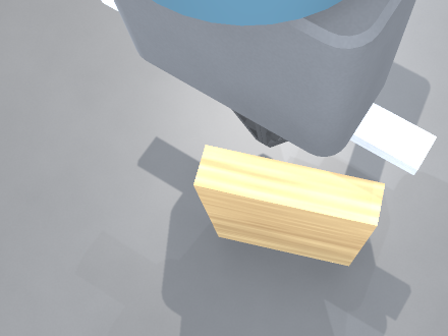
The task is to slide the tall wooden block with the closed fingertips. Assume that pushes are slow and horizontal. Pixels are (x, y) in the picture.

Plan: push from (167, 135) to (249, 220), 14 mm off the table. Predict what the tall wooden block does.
It slides, and turns counterclockwise by about 45° (seen from above).
